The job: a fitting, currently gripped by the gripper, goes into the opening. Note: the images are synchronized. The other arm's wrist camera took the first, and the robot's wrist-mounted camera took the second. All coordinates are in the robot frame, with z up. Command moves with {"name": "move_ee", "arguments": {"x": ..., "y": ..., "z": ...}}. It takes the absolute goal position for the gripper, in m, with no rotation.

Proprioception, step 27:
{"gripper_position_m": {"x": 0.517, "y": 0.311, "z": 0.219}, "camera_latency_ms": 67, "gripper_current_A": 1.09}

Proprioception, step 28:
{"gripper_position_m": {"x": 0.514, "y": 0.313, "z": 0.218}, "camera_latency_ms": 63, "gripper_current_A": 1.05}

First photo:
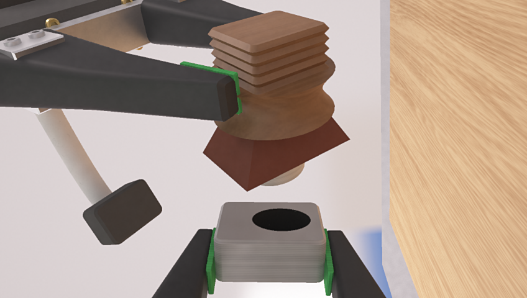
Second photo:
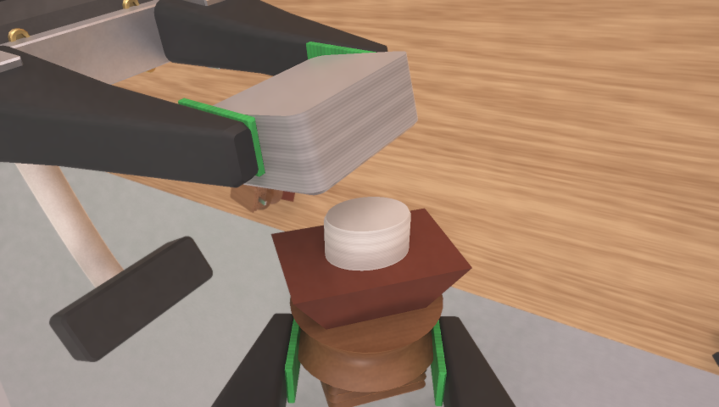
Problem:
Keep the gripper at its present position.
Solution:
{"name": "move_ee", "arguments": {"x": 0.514, "y": 0.313, "z": 0.218}}
